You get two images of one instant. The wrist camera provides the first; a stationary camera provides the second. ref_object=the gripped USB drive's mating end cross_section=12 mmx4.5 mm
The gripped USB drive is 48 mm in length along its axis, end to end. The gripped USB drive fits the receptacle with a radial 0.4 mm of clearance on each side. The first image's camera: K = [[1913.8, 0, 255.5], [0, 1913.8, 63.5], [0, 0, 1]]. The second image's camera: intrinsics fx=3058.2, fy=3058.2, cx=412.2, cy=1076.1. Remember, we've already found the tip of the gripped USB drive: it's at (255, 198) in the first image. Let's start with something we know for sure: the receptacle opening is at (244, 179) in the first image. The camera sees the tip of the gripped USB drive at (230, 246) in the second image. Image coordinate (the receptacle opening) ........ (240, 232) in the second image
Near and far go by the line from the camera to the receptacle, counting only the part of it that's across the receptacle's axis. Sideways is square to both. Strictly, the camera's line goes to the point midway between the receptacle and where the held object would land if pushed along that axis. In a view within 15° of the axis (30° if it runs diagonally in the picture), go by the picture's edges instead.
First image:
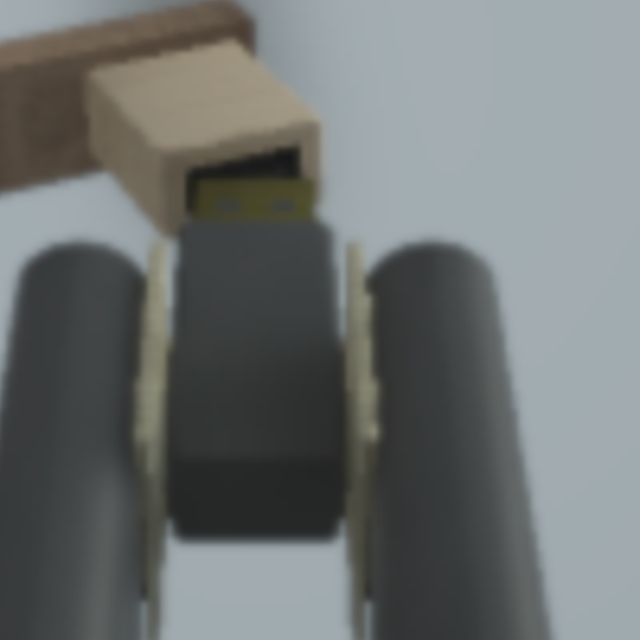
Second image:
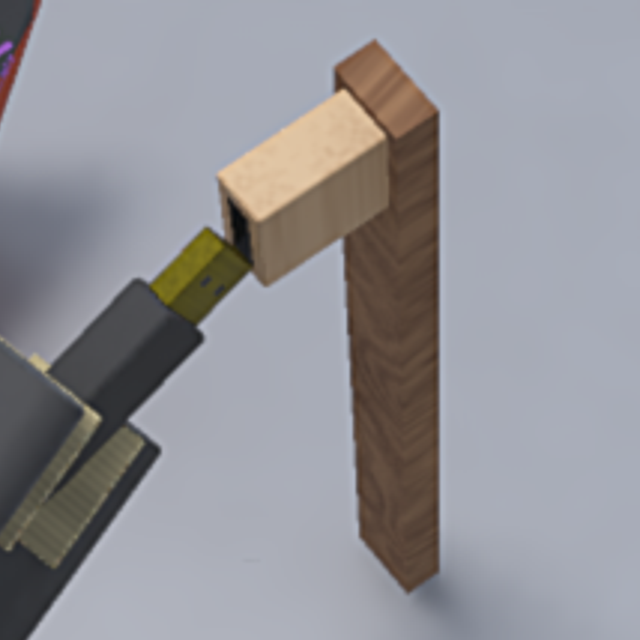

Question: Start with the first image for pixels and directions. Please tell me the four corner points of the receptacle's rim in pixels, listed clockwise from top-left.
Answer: (183, 169), (301, 142), (303, 189), (186, 217)
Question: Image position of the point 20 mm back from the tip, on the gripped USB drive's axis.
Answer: (255, 304)
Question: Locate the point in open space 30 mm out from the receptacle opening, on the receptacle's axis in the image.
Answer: (379, 317)
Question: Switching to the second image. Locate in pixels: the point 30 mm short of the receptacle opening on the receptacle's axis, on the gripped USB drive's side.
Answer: (70, 346)
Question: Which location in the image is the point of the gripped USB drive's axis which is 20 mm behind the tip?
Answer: (133, 347)
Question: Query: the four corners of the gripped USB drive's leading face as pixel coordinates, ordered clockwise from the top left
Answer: (205, 224), (235, 246), (255, 267), (225, 246)
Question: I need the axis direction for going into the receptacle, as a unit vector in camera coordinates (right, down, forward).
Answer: [0.79, -0.58, 0.17]
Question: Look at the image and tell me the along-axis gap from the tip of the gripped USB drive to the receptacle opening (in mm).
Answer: 2.5
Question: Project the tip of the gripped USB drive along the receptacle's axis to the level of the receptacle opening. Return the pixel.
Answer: (244, 236)
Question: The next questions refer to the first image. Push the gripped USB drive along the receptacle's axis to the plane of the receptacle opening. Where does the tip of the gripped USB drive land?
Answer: (246, 188)
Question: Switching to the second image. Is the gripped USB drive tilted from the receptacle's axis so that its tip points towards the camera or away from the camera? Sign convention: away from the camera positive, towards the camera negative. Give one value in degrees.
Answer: -20.3
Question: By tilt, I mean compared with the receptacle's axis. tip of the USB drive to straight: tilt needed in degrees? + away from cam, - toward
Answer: +20.3°
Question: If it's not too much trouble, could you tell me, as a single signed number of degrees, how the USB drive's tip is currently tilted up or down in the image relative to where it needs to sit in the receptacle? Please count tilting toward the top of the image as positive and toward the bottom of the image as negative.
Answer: +12.1°
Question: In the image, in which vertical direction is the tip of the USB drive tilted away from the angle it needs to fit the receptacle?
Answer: Up
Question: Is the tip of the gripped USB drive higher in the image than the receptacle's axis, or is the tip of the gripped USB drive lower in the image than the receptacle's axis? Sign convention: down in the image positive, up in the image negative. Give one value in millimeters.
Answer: 0.8
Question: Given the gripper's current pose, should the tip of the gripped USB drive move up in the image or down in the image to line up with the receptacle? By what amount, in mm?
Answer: 0.8 mm up
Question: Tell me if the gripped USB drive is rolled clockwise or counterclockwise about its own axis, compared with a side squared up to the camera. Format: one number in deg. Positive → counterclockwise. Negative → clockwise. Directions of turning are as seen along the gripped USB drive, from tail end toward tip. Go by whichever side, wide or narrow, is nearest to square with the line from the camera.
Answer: 25.2
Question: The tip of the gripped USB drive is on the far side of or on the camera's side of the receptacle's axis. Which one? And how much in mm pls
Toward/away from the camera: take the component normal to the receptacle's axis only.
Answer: 0.6 mm to the camera's side
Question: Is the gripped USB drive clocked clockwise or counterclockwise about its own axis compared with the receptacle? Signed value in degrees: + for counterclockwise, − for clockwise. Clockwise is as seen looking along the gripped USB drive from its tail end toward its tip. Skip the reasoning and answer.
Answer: -2.1
